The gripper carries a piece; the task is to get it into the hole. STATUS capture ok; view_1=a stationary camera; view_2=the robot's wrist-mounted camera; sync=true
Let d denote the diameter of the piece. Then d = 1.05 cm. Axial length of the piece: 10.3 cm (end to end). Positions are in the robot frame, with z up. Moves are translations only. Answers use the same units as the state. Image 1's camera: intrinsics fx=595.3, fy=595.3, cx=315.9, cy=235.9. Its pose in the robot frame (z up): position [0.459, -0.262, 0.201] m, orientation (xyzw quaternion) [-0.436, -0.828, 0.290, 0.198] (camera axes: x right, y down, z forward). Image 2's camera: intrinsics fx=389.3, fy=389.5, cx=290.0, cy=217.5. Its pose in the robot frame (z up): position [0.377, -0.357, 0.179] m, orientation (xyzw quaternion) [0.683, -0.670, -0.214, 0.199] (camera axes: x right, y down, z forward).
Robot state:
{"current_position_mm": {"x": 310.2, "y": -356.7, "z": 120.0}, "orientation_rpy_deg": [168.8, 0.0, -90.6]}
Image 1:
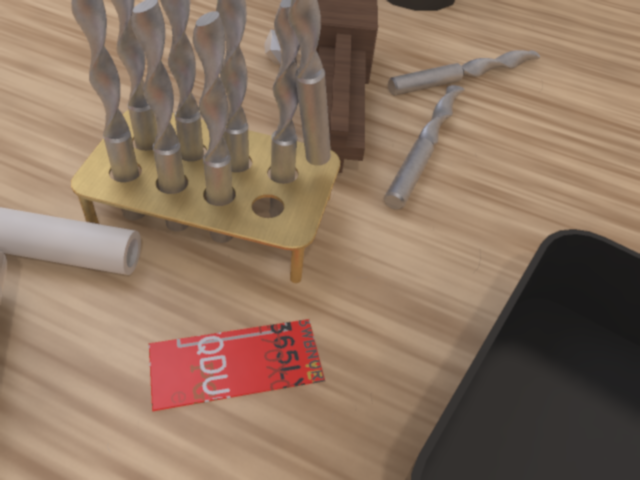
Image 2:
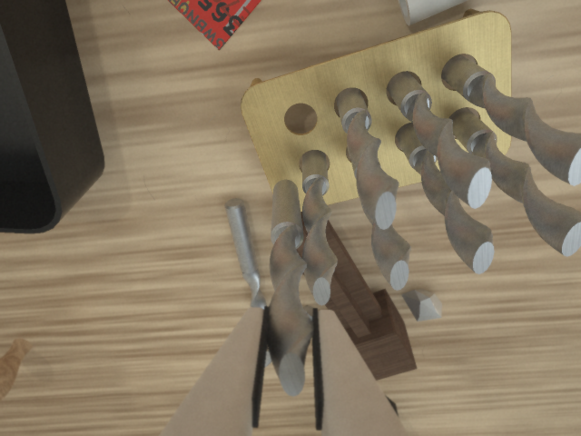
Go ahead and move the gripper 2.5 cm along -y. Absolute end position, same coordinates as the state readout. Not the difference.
{"x": 310.2, "y": -381.7, "z": 120.0}
